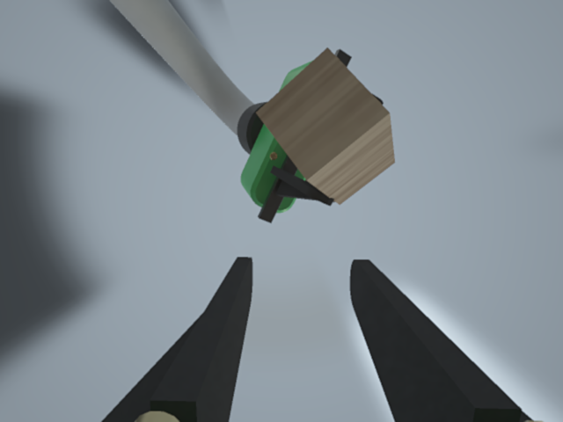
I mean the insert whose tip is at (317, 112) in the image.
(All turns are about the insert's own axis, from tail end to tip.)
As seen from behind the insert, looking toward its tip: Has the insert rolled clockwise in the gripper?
No

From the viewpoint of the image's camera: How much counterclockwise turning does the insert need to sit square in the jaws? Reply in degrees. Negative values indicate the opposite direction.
+25

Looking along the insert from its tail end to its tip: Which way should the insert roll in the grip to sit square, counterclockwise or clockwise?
Clockwise

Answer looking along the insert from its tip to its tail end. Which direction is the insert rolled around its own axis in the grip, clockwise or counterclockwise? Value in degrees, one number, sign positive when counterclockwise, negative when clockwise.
-25
